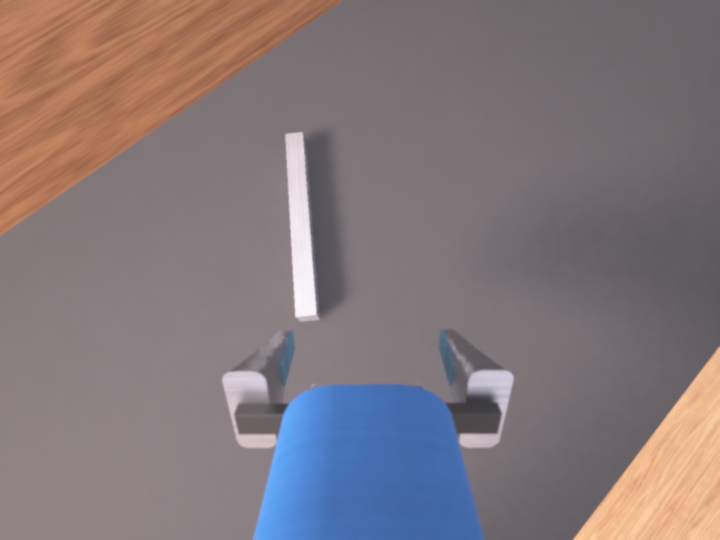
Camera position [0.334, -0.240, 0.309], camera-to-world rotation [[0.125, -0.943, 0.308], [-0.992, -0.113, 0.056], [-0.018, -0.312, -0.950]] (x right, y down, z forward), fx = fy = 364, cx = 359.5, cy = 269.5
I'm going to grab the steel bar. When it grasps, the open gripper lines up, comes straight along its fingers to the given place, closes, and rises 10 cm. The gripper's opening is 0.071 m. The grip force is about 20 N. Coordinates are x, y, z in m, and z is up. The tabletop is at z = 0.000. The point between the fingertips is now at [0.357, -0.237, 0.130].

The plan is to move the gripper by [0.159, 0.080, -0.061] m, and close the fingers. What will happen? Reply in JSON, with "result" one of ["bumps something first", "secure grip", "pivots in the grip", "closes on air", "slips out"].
{"result": "closes on air"}
